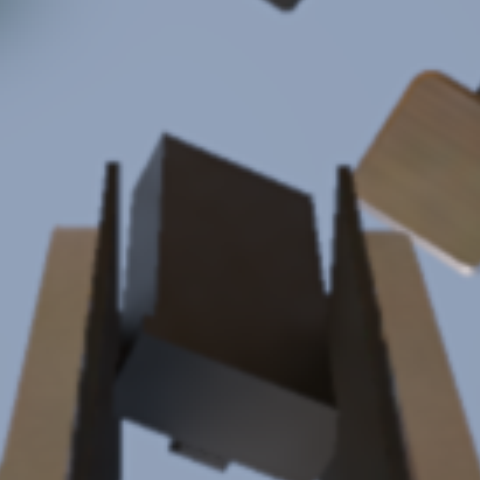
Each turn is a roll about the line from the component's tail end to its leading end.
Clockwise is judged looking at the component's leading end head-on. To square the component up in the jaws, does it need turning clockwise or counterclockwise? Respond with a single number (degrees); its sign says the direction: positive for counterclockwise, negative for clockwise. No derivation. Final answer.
-25
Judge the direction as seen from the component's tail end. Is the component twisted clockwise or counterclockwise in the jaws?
Clockwise
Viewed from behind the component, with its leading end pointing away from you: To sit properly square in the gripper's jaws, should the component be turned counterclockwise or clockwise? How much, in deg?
25° counterclockwise
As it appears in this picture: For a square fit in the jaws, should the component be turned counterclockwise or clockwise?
Counterclockwise
